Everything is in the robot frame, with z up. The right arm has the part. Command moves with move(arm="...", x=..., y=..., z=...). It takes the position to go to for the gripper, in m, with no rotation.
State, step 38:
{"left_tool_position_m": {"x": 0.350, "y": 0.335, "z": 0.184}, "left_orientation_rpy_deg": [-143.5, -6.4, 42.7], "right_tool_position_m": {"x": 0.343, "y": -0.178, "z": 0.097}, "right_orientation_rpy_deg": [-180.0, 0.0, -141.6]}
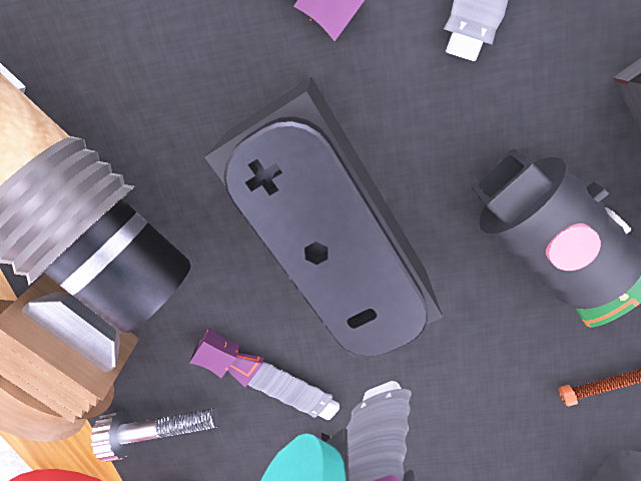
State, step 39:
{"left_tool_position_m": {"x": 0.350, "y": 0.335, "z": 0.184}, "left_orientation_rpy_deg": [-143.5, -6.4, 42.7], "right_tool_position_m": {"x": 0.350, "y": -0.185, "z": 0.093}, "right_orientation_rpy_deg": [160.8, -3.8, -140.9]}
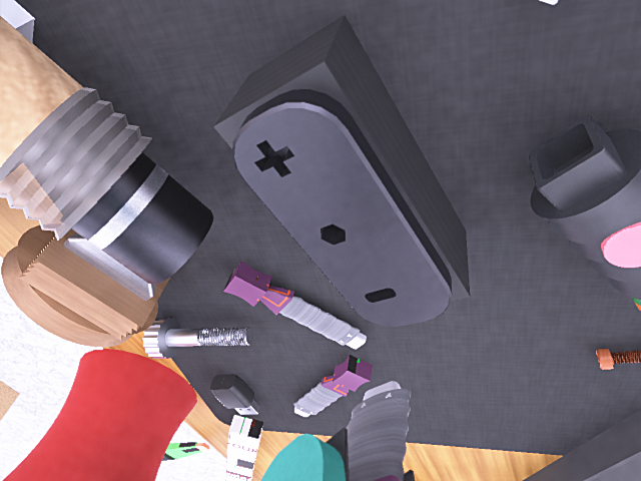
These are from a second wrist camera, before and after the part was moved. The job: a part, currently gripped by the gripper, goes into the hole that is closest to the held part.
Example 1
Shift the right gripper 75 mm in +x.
move(arm="right", x=0.425, y=-0.185, z=0.093)
